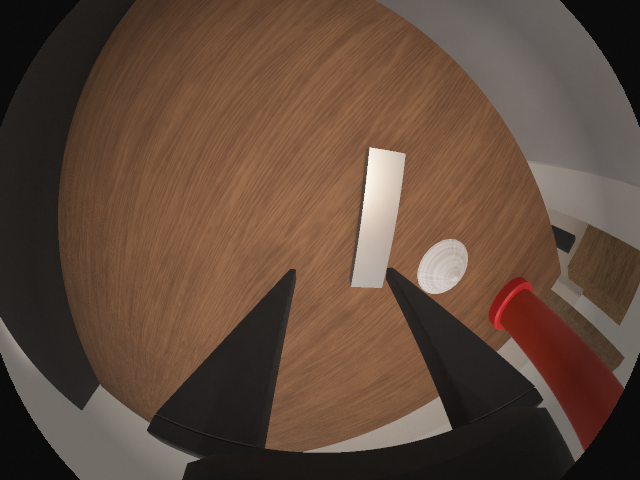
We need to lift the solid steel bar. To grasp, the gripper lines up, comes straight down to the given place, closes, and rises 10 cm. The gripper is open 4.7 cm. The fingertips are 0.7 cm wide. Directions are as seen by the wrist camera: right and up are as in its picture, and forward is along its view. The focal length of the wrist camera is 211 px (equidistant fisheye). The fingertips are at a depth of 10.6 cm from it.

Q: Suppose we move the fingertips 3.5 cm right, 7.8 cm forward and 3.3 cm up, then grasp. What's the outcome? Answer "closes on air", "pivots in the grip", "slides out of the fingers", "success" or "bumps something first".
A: success
